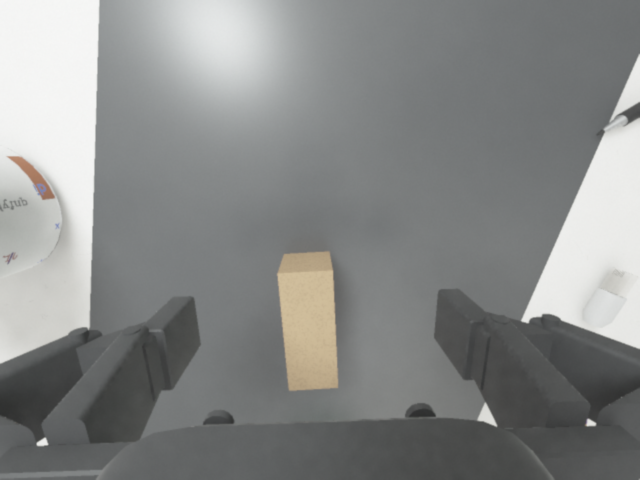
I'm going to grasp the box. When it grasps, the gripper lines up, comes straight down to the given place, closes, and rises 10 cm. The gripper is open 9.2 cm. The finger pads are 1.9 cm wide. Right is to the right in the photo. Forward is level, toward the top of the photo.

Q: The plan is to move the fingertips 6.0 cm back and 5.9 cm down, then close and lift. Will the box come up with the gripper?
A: Yes.

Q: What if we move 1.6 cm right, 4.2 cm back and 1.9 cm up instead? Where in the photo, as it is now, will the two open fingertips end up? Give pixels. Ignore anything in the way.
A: [235, 455] and [489, 445]

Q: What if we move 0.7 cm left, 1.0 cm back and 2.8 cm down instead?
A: [208, 309] and [395, 304]

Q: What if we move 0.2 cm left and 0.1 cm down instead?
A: [193, 320] and [430, 313]
